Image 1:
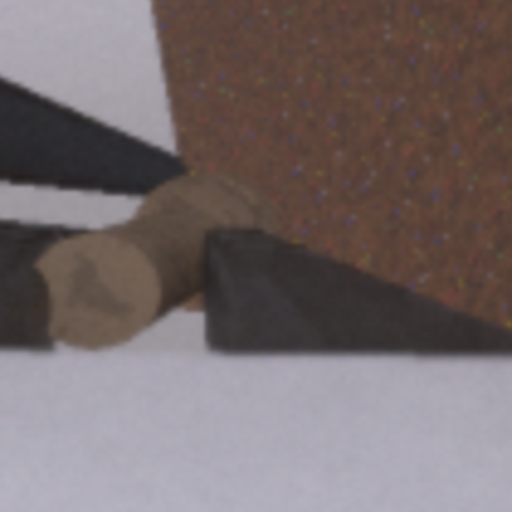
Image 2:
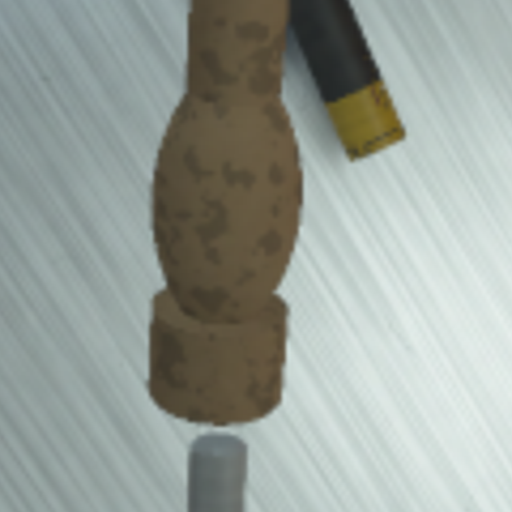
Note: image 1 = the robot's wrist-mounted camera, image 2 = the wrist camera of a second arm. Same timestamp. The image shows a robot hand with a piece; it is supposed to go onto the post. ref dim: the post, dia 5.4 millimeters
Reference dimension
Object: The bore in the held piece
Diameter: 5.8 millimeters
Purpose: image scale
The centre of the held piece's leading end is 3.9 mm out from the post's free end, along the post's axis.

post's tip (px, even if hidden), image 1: (205, 230)
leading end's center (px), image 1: (221, 230)
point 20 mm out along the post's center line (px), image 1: (217, 242)
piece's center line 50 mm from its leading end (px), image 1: (139, 269)
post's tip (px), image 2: (218, 439)
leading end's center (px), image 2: (215, 394)
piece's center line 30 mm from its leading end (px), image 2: (234, 74)
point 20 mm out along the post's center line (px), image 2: (224, 223)
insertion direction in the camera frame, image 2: [-0.03, 0.96, 0.28]
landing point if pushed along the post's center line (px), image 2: (213, 434)
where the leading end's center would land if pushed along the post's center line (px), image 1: (219, 228)
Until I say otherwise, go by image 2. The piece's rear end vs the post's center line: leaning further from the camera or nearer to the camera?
nearer
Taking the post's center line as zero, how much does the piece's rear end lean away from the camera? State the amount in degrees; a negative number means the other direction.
-11
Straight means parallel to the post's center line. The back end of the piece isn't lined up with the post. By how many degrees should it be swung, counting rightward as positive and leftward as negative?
-2°
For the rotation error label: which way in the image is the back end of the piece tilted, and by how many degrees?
Right, 2°
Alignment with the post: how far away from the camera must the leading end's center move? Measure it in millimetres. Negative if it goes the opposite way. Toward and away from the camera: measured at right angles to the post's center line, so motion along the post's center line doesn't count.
-1.5
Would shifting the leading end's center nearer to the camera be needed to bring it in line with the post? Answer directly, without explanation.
yes
